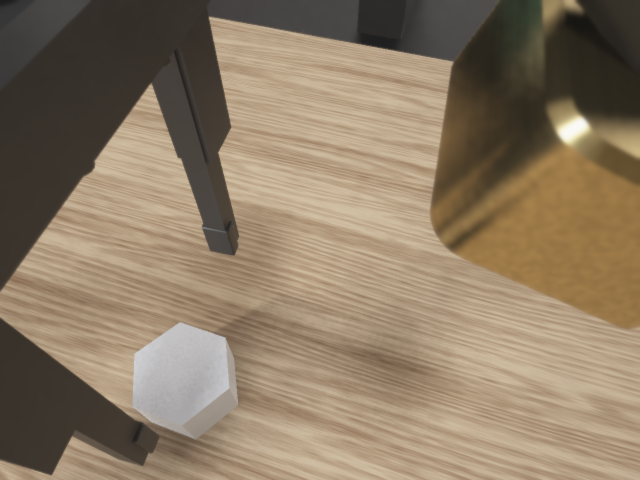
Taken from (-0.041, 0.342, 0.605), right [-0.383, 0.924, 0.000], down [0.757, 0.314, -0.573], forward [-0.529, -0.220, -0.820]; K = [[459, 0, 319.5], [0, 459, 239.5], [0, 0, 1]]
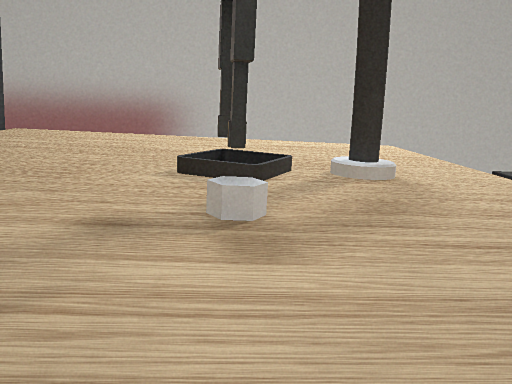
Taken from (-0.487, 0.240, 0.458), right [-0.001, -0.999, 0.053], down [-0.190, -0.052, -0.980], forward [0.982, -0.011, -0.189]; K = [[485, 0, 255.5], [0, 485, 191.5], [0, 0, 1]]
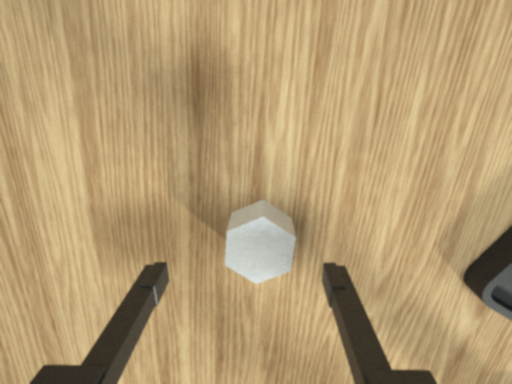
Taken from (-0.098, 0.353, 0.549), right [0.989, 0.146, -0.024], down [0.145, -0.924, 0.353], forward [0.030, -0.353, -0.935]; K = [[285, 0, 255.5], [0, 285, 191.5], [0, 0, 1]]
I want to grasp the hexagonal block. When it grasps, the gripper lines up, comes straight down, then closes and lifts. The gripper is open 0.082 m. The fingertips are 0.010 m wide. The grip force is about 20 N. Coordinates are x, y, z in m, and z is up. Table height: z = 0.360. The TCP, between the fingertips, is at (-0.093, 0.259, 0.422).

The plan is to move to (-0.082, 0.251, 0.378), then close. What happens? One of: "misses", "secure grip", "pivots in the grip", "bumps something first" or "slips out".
secure grip
